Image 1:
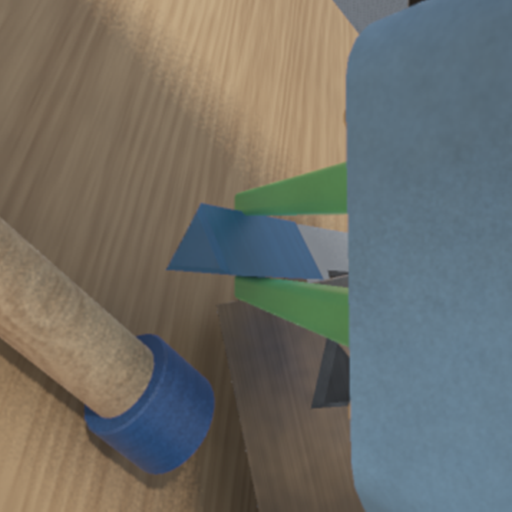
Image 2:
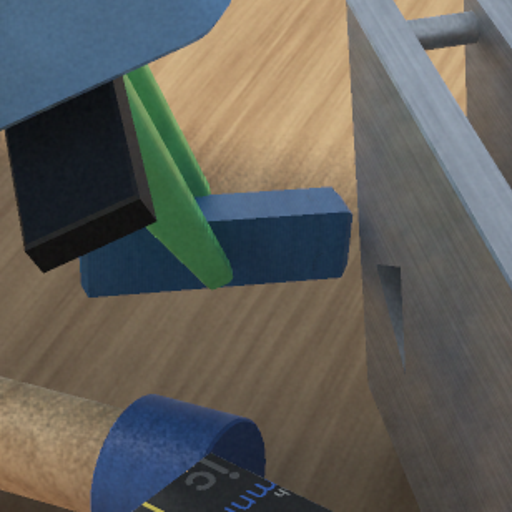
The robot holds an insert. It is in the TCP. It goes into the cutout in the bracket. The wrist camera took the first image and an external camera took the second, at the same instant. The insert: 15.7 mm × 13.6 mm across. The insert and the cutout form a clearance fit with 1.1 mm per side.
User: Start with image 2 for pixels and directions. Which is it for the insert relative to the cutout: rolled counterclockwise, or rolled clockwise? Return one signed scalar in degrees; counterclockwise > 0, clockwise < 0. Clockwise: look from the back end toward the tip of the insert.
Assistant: -16

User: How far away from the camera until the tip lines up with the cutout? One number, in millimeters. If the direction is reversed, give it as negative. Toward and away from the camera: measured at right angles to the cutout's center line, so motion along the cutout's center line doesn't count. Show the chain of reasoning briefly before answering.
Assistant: Image 2: tip at (346, 224), cutout at (393, 301)
Image 1: tip at (296, 258), cutout at (340, 380)
Let g be the gap along the axis, d the offset away from image 2's camera, and s the offset downward in image 2
s ≈ -13.3 mm
In image 2 it looks 5.4 mm out along the axis: 0.98 g + 0.18 d = 5.4
In image 1 it looks -29.4 mm across the axis (down is positive): -0.93 d + 0.36 s = -29.4
Solving: g = 0.6 mm, d = 26.5 mm
Final answer: -26.5

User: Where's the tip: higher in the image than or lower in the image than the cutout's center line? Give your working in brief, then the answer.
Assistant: Tip at (346, 224), cutout at (393, 301)
Gap along the axis ≈ 0.6 mm
Pushed straight in, it lands at (350, 224)
Its miss has a component of 83.9 px up in the image
Scale that way ≈ 6.3 px/mm
Offset = 83.9 / 6.3 = 13.3 mm
Final answer: Higher
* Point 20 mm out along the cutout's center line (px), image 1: (296, 396)
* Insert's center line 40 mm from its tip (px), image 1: (204, 249)
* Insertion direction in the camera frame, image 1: [0.70, 0.09, 0.71]
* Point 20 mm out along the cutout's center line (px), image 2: (263, 325)
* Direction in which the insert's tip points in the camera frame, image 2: [0.96, -0.06, 0.26]
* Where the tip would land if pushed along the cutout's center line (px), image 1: (297, 258)

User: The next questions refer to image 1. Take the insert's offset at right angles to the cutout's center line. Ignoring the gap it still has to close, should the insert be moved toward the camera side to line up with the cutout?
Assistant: Yes

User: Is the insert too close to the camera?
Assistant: No.

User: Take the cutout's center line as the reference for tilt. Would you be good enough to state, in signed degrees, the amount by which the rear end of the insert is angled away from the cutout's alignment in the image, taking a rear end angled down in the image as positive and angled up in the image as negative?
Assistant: -3°
